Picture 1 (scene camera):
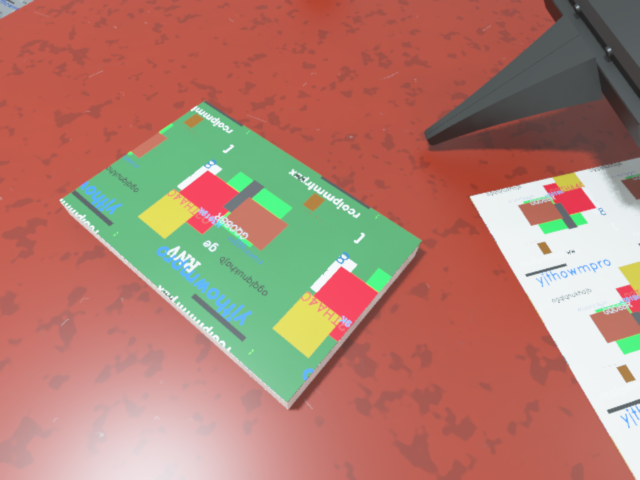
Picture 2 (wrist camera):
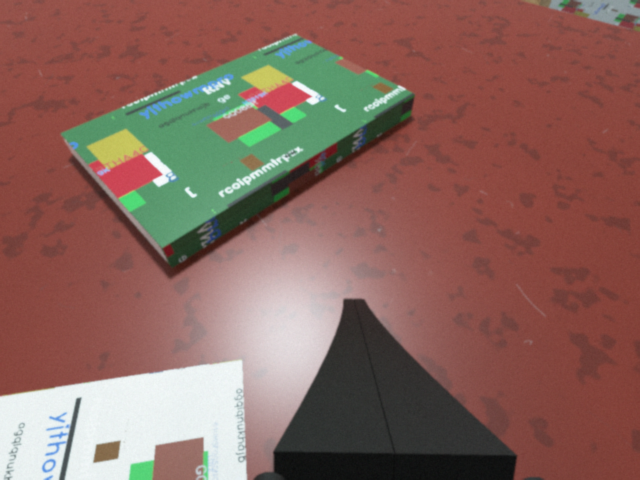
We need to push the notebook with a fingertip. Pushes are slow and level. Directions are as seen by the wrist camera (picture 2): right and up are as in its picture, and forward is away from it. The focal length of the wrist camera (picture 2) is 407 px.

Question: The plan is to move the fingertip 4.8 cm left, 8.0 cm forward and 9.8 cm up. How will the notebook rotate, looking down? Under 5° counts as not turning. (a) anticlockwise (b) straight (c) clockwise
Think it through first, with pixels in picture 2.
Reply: The push goes from (353, 306) to (253, 104).
In picture 2, it goes mostly up.
The center of mass is at (248, 123).
The push's line passes right of the center of mass.
Pushing up, right of the center of mass, turns it counterclockwise.
Answer: a

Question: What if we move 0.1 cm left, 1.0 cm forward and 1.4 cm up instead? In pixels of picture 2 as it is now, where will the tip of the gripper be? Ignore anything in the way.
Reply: (349, 266)

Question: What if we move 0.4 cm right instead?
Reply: (363, 306)
